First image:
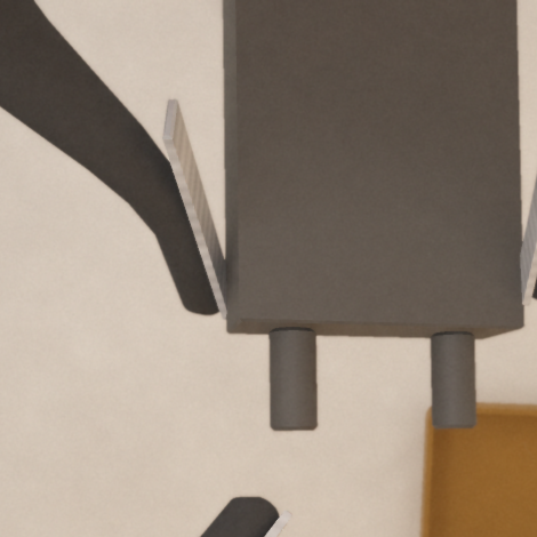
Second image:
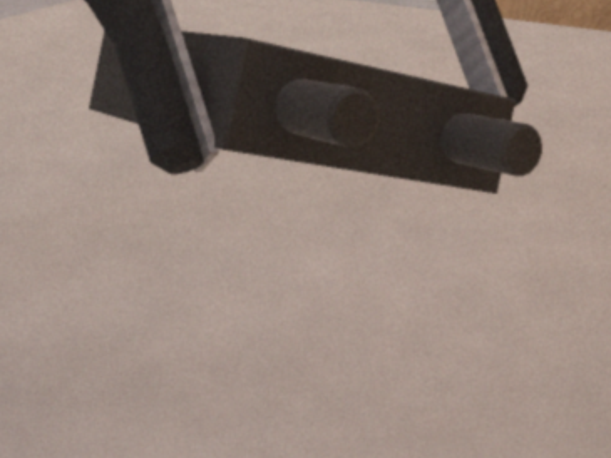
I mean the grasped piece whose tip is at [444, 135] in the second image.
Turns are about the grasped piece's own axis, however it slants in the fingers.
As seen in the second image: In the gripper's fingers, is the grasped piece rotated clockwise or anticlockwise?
Clockwise
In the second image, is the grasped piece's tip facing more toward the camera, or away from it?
Toward
